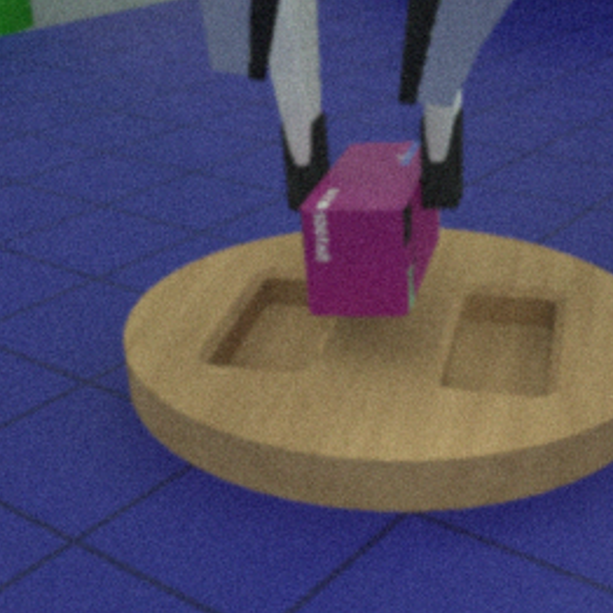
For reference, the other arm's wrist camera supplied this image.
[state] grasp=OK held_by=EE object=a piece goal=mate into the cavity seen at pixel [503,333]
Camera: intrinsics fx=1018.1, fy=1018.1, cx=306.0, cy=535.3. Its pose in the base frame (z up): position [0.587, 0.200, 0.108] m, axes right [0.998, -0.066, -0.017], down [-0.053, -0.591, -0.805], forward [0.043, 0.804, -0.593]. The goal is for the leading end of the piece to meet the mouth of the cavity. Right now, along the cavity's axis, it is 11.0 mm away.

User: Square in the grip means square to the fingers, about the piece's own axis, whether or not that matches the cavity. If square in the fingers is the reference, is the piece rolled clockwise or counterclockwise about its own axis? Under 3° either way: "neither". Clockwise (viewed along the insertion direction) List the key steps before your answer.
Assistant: Across its lower end, its midline runs from (333, 272) to (425, 272)
Square in the fingers, that would run from (333, 272) to (425, 272)
So it's rolled about 0°
So: neither

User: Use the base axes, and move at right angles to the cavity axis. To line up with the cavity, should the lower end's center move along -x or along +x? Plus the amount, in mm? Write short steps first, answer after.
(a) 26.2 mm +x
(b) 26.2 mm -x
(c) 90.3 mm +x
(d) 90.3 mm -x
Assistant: Move right ≈ 27.7 mm, along [0.98, -0.20, 0.00]
Move to the far side ≈ -4.6 mm, along [0.20, 0.98, 0.00]
x: 27.7 × 0.98 + -4.6 × 0.2 = 26.2 mm
So: a

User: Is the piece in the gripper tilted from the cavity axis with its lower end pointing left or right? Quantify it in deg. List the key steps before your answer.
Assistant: Lower end at (379, 272)
20 mm back along its center line: (374, 179)
If it were straight, that would be at (381, 179)
The difference has a component of 7.1 px left
At about 4.83 px/mm, that's 7.1 / 4.83 = 1.5 mm
Its upper end leans asin(1.5 / 20) = 4° that way, so its lower end points right
So: 4° right

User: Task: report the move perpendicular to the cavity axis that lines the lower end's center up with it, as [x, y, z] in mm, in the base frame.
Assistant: [26.2, -9.9, 0.0]

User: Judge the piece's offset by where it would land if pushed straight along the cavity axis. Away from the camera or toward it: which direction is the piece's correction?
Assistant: Toward the camera.

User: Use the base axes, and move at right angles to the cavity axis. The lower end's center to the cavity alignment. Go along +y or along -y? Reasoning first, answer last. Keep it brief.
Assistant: Move right ≈ 27.7 mm, along [0.98, -0.20, 0.00]
Move to the far side ≈ -4.6 mm, along [0.20, 0.98, 0.00]
y: 27.7 × -0.2 + -4.6 × 0.98 = -10.0 mm
So: -y

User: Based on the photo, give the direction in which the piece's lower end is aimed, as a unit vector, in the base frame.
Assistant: [0.07, -0.04, -1.00]

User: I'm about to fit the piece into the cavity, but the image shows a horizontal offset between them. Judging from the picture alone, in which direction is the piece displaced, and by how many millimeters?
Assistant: Left, 27.7 mm.

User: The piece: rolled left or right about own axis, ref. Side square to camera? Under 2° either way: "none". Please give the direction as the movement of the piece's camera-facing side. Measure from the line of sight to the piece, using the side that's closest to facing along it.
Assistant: left

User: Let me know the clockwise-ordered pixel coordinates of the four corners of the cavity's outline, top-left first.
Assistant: (466, 285), (558, 292), (547, 393), (437, 382)

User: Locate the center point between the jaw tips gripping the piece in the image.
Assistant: (375, 203)

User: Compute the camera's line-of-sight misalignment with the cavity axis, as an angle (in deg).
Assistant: 65

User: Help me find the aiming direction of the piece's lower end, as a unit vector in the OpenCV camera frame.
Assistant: [0.09, 0.82, 0.56]

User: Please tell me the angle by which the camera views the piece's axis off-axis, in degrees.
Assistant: 70

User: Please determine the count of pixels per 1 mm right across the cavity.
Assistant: 4.7

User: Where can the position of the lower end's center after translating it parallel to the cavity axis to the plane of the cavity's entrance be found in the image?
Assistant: (377, 319)

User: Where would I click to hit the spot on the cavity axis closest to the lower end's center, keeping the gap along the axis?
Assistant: (508, 285)
